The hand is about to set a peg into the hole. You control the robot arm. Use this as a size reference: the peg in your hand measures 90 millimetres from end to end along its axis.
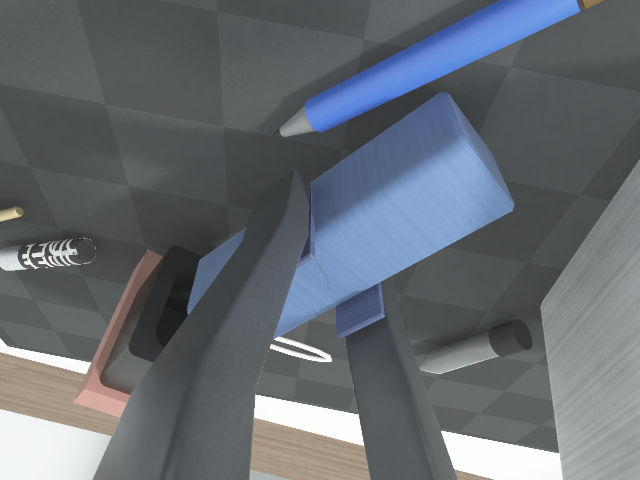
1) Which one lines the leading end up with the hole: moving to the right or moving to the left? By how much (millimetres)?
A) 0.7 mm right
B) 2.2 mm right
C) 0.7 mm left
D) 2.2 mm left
C

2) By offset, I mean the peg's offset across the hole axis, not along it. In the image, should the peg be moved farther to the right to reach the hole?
No

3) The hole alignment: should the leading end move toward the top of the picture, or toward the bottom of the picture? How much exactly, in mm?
0.5 mm down

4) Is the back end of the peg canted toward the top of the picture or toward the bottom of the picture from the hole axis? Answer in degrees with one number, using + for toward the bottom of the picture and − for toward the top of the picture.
-10

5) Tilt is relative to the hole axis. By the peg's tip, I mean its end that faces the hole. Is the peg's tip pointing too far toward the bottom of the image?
Yes

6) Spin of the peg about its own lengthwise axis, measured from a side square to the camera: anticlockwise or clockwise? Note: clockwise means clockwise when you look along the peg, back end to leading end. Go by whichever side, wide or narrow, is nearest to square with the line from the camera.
Anticlockwise

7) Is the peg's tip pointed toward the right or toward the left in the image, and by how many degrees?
Toward the left, 18°
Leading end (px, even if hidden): [222, 306]
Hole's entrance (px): [208, 317]
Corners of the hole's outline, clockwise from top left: [181, 262], [258, 297], [237, 375], [150, 341]
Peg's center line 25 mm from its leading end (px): [280, 270]
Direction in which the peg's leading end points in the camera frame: [-0.76, 0.48, 0.44]
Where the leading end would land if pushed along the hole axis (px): [210, 316]
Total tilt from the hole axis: 21 deg
